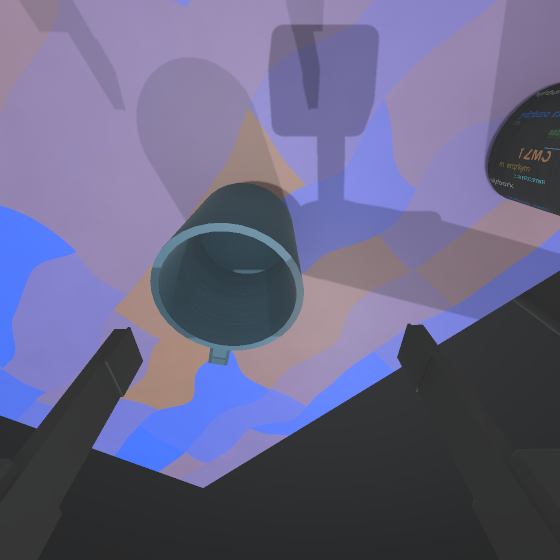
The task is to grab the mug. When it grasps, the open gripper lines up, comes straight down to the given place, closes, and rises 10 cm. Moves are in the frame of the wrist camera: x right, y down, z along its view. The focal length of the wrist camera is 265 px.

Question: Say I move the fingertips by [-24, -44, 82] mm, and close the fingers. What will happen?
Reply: It's held firmly, and lifts cleanly.

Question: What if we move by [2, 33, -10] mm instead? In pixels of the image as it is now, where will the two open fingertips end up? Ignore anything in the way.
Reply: [129, 449] and [421, 444]

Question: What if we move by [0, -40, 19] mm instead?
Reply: [160, 244] and [382, 242]

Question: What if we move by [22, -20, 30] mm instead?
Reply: [215, 288] and [418, 285]

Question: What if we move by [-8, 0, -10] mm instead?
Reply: [99, 351] and [392, 347]

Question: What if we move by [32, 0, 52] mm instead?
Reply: [241, 322] and [415, 320]

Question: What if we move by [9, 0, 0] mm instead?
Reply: [161, 344] and [425, 340]
